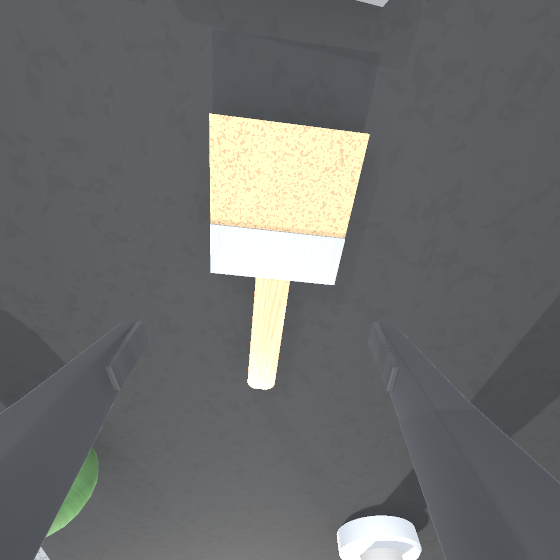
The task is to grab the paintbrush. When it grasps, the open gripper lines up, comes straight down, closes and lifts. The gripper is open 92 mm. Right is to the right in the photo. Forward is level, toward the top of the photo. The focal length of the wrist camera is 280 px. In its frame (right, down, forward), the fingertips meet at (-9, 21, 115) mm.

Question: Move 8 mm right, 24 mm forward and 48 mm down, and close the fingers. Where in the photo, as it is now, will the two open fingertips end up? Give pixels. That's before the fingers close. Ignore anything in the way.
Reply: (190, 235) and (367, 235)

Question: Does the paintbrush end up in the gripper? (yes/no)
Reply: yes
